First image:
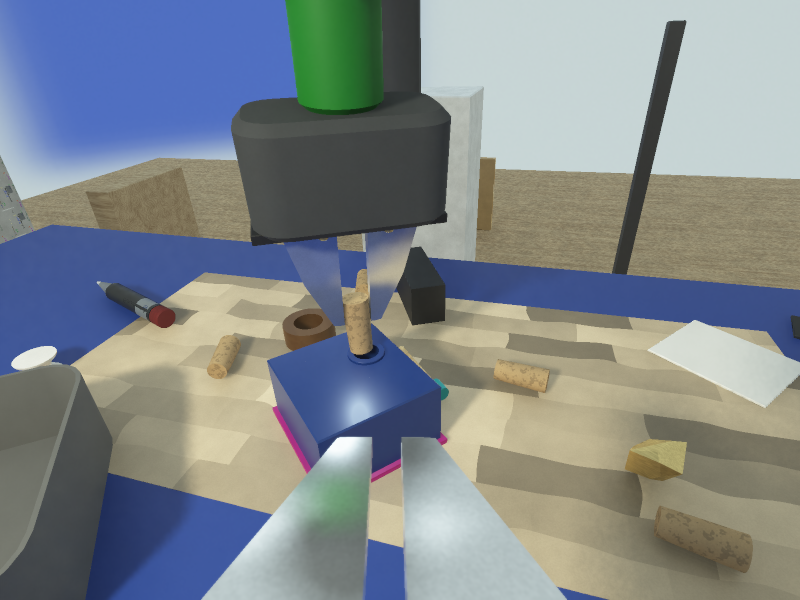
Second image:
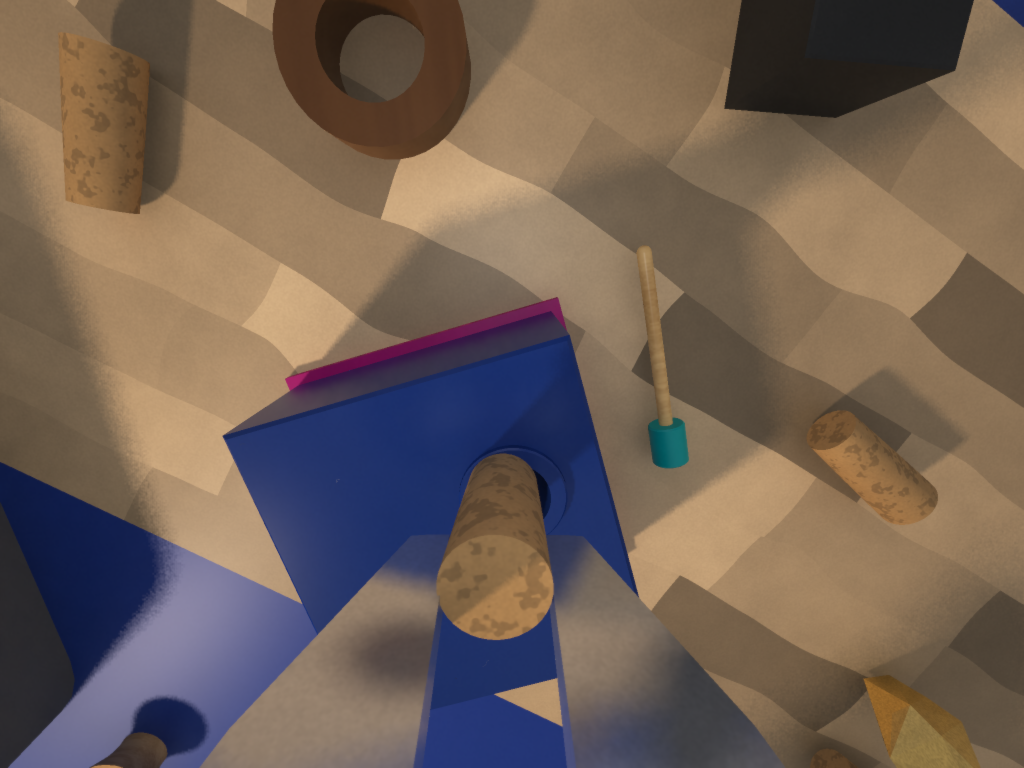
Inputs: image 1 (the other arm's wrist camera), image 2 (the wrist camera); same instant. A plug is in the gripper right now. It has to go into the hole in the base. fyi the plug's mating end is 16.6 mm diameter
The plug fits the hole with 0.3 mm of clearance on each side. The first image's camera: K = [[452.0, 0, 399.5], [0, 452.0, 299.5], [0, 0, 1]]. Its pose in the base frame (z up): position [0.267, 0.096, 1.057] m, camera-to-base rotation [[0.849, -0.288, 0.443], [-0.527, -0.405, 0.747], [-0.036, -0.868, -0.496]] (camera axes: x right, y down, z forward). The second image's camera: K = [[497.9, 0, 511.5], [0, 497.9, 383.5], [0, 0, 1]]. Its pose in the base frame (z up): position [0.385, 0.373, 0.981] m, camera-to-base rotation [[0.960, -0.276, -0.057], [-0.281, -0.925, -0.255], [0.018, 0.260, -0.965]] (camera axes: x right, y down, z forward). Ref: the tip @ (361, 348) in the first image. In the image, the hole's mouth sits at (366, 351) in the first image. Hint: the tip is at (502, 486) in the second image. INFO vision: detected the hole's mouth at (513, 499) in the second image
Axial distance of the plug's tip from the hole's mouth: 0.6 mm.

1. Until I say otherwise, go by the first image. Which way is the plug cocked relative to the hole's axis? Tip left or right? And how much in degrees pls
2° right

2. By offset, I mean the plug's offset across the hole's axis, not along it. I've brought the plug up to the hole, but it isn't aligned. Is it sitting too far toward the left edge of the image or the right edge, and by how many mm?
The left edge, 3 mm

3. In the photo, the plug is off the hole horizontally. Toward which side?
The left side

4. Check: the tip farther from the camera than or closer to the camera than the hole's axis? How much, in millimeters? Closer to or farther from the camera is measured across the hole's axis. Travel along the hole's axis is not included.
3 mm farther

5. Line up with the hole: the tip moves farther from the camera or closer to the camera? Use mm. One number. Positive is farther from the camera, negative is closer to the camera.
-3

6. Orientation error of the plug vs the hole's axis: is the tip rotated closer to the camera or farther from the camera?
closer
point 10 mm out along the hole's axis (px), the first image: (364, 339)
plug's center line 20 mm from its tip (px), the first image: (357, 322)
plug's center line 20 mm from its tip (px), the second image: (499, 530)
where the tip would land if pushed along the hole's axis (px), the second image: (502, 484)
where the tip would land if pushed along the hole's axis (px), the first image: (361, 348)

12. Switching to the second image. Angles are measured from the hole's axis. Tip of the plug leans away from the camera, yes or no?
Yes

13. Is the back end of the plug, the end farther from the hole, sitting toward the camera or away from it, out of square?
Toward the camera
